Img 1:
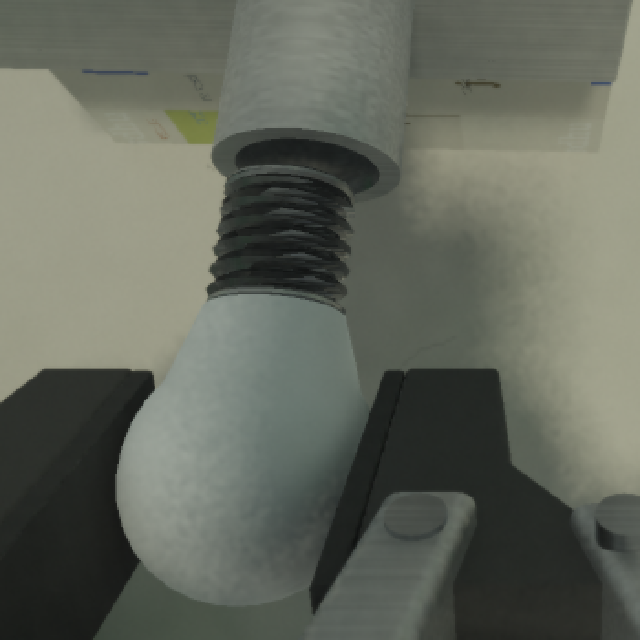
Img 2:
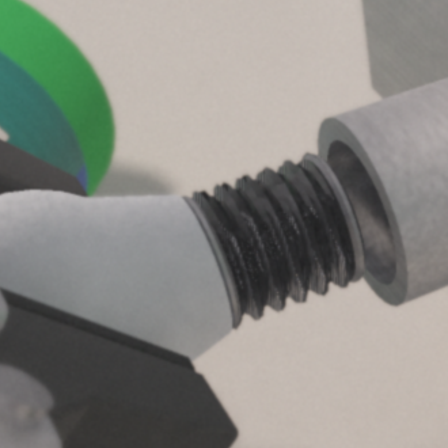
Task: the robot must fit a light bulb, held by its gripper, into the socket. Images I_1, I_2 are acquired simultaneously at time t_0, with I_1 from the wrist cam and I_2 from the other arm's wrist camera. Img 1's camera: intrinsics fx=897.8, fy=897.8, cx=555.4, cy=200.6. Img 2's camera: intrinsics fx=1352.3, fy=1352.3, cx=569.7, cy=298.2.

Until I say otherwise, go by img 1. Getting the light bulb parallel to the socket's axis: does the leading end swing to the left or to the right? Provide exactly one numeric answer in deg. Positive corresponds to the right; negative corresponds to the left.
0

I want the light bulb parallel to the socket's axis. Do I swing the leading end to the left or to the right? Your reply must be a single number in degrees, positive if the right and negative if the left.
0

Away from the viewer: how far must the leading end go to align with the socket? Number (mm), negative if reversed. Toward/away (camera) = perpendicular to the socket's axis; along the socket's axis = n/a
-1

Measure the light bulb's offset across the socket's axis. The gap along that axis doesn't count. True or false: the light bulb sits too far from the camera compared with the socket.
True

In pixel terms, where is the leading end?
[292, 188]

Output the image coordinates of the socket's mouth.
[308, 169]

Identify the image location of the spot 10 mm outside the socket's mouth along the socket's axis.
[297, 257]

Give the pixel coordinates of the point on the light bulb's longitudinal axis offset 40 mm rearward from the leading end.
[238, 594]

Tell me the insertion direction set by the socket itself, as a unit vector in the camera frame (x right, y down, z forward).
[0.00, -0.92, 0.39]

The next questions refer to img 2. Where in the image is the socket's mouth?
[361, 213]

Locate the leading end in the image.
[337, 216]

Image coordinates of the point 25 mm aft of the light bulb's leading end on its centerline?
[87, 305]

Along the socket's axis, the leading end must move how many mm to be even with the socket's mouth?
2 mm

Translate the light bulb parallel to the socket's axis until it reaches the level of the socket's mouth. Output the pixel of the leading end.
[354, 210]

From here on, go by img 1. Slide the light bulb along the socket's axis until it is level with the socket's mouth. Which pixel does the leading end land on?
[294, 172]
